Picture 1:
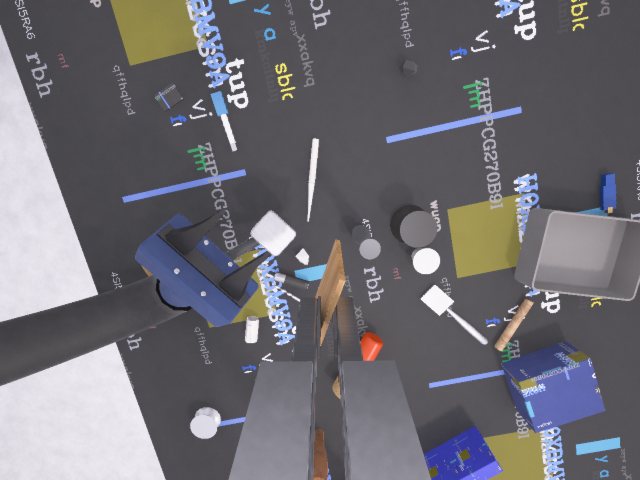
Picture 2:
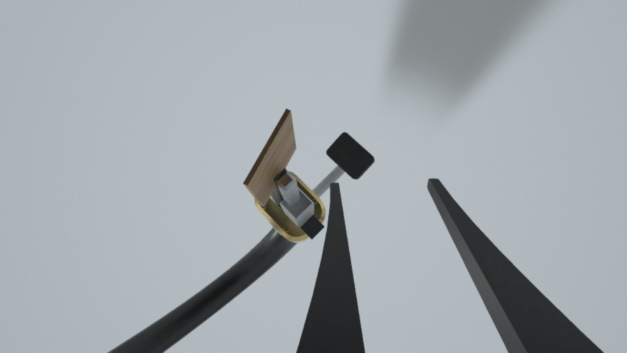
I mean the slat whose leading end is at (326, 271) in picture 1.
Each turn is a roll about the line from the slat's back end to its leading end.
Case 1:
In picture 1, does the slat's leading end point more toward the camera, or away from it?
away
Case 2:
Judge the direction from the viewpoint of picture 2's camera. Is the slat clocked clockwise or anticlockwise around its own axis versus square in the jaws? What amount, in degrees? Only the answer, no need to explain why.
19° anticlockwise
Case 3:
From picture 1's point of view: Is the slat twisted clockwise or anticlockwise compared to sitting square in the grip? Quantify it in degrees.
19° clockwise
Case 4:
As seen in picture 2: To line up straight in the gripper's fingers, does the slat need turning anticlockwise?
no
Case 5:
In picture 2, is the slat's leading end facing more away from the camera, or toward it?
toward
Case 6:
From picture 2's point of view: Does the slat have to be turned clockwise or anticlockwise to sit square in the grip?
clockwise
